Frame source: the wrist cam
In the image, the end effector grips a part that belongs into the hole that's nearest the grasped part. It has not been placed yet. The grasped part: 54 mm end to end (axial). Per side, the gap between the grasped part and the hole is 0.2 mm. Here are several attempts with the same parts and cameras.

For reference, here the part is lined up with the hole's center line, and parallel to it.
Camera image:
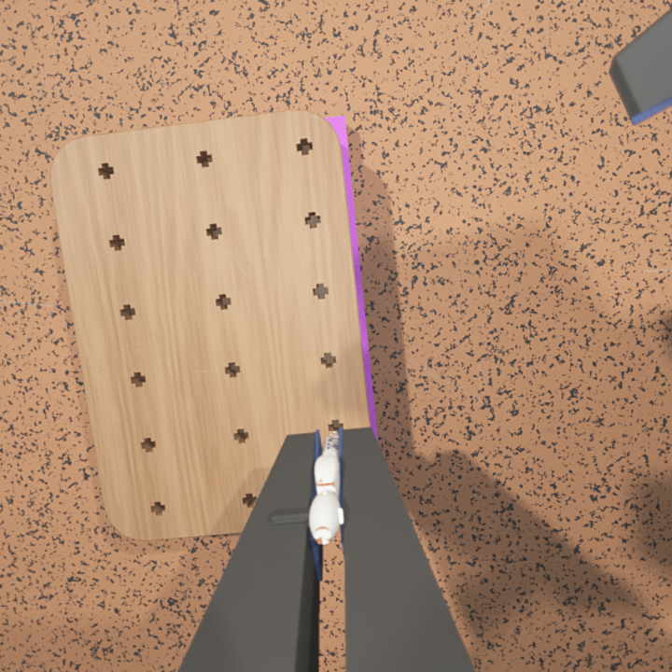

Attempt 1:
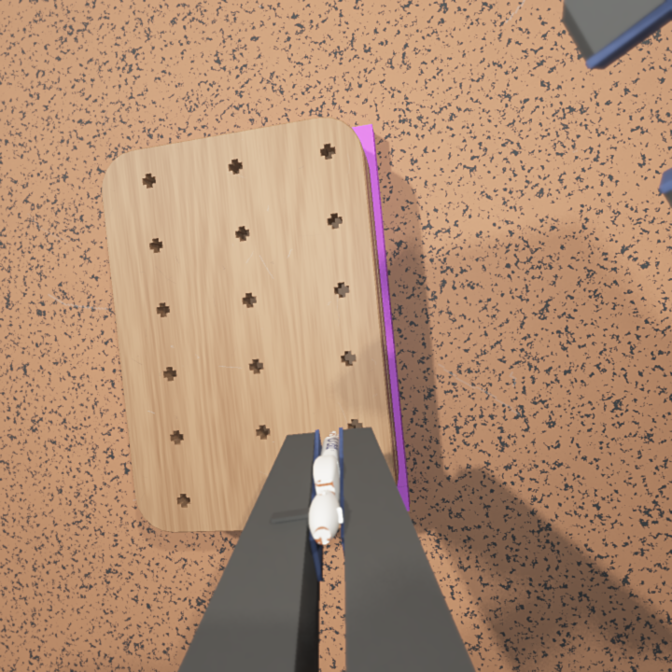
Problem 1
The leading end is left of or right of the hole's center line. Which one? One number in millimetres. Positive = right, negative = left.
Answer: -5

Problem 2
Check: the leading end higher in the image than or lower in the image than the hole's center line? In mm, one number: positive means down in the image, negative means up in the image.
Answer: +1

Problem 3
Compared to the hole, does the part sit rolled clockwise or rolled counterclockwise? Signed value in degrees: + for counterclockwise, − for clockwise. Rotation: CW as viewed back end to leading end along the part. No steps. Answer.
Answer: +3.2

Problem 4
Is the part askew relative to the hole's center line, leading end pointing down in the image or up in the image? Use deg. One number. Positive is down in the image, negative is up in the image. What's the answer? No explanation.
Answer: -4.0

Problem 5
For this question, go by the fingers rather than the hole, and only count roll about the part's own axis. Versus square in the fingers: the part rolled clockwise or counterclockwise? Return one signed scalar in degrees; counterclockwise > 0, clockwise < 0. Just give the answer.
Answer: +3.2
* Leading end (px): (334, 437)
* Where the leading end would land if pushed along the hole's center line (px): (340, 429)

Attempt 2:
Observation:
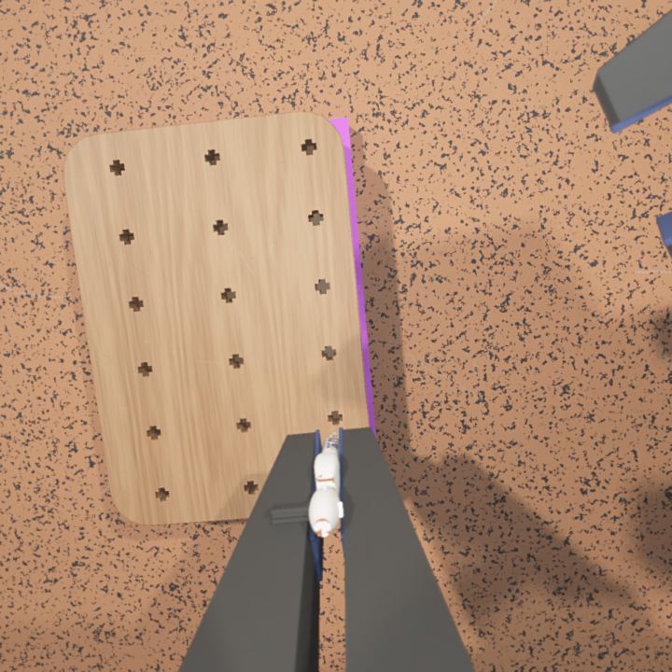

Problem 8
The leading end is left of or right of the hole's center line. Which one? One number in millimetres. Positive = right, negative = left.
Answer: 0

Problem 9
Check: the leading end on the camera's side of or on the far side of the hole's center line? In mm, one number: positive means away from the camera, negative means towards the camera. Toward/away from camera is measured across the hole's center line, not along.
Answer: +2

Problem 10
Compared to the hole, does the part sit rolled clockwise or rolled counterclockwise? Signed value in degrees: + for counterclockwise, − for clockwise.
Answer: +0.8

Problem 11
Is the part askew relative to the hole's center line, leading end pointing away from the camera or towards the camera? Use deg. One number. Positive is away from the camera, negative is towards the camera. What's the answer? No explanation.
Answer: +2.1

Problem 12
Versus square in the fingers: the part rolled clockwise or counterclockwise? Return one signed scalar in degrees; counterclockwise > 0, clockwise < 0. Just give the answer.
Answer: 0.0
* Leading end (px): (334, 439)
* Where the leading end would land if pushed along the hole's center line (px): (336, 423)

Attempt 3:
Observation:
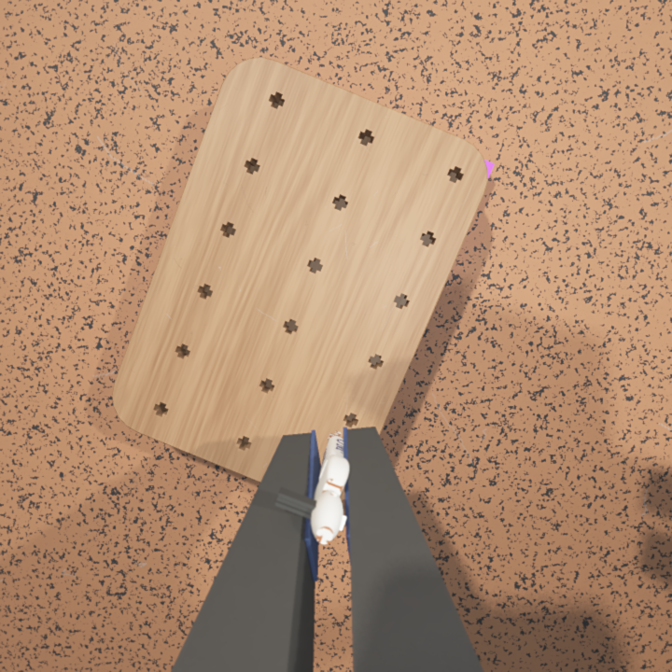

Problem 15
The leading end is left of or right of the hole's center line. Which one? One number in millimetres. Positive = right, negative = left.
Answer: -4

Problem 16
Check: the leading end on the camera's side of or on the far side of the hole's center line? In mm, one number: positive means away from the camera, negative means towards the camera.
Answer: 0

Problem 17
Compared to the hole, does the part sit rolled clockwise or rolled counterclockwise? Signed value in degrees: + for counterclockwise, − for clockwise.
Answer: +1.2

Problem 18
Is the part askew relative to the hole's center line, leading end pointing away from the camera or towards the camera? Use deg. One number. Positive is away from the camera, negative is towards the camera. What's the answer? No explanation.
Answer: 0.0

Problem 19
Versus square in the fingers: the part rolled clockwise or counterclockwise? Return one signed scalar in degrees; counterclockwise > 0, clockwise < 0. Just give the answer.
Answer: -27.3
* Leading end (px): (335, 437)
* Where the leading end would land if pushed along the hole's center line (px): (338, 418)

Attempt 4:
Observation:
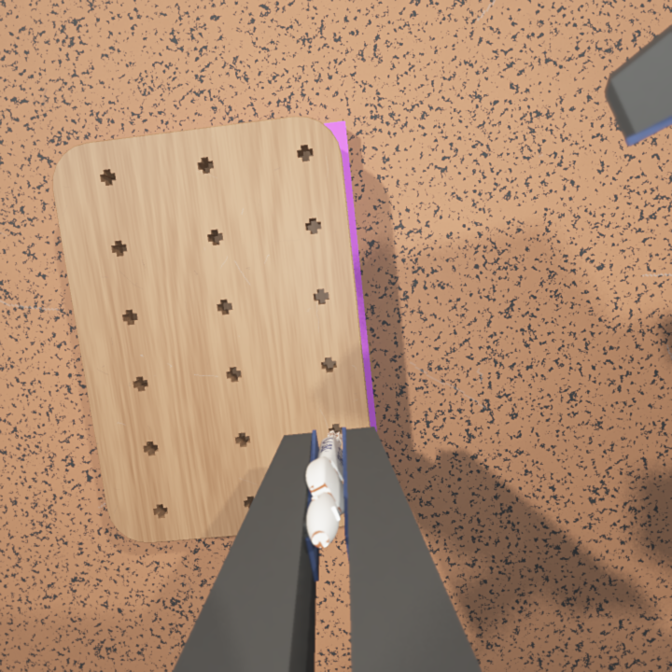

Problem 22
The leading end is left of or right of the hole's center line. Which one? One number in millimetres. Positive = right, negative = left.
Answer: 0

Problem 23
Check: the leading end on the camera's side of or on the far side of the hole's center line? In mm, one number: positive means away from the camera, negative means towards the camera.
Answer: -2

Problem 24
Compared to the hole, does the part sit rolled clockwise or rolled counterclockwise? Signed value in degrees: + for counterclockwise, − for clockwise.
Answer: +23.2

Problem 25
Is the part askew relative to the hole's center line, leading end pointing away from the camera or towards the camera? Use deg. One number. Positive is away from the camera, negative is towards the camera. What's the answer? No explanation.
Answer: -0.6

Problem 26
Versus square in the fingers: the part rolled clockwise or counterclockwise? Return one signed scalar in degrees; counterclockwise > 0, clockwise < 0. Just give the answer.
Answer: +23.2
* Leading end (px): (334, 436)
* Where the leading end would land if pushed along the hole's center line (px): (335, 425)

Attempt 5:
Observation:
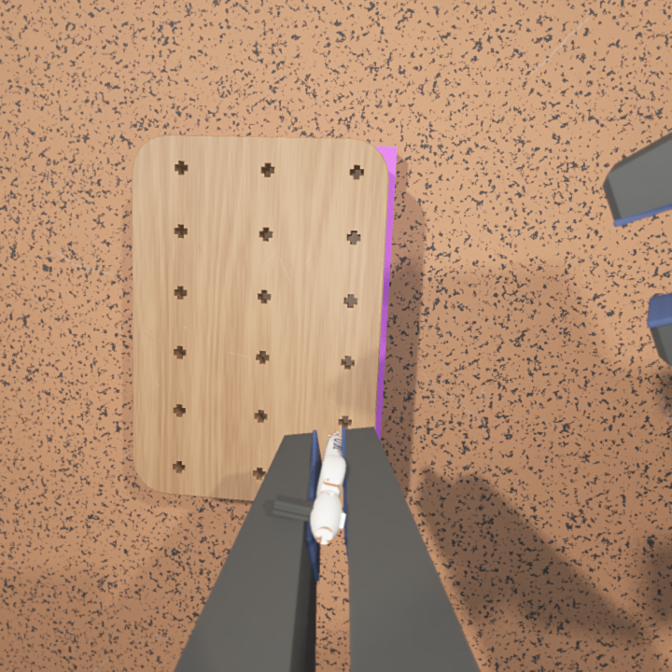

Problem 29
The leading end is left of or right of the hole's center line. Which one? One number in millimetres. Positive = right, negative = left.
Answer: -1

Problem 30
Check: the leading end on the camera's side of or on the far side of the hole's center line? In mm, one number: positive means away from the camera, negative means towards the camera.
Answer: -4

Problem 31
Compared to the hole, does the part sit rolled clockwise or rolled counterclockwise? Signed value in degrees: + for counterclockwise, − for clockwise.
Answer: -9.5

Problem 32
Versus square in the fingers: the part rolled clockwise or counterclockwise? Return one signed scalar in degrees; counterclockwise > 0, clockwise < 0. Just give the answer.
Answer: -18.2
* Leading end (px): (335, 437)
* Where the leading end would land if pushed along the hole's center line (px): (343, 411)

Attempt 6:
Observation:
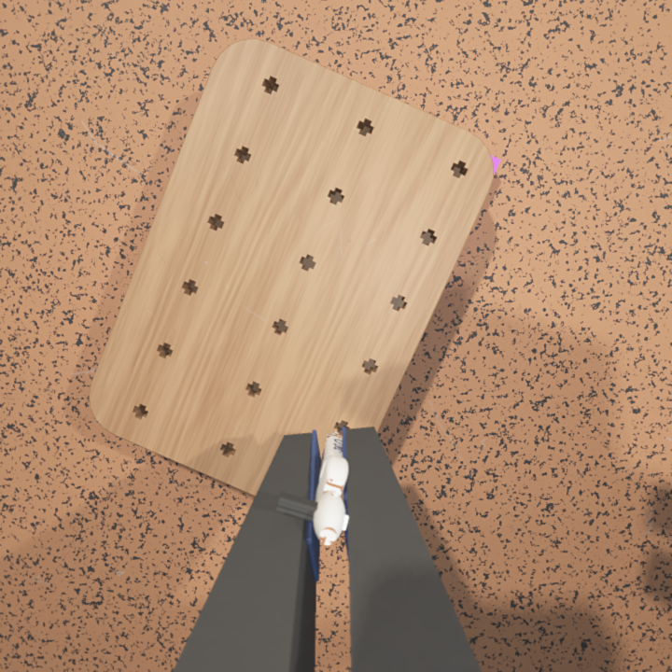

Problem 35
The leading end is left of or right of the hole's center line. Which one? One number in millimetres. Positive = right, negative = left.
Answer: -2

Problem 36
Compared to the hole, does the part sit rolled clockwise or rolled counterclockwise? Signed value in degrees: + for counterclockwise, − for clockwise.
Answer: +6.3

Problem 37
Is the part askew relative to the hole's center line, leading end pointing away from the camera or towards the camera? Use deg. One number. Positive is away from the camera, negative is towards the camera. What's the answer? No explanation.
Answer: 0.0

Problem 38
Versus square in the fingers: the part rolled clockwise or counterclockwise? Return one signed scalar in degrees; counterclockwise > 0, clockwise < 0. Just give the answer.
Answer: -23.6
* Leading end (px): (333, 437)
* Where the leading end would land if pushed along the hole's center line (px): (334, 427)

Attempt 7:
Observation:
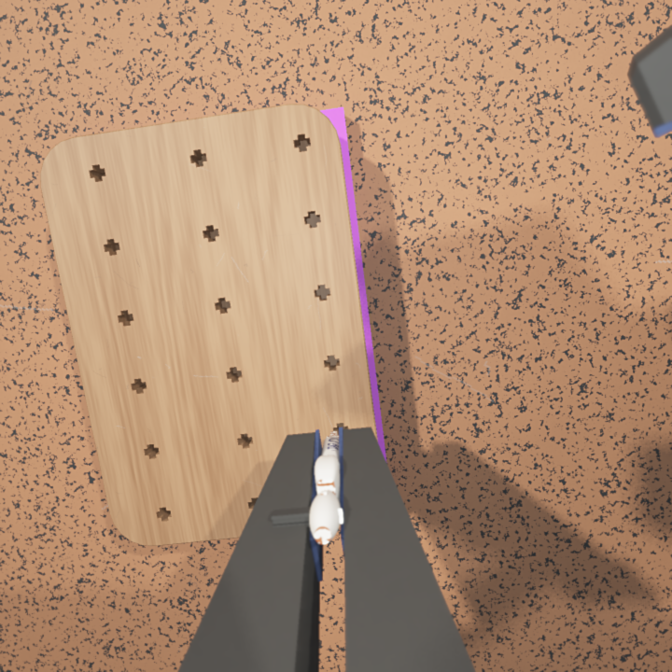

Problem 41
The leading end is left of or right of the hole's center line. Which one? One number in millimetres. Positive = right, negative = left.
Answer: -2

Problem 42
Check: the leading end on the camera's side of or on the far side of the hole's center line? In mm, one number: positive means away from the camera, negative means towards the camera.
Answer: 0

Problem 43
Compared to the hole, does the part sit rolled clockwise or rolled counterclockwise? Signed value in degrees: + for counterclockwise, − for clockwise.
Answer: -1.2

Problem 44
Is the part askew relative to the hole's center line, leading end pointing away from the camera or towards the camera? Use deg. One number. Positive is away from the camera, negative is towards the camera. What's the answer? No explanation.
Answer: +2.4

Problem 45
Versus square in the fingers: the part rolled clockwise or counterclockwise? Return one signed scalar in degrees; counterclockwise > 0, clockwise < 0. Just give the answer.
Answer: 0.0
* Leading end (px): (334, 437)
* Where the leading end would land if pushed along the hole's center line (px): (335, 428)
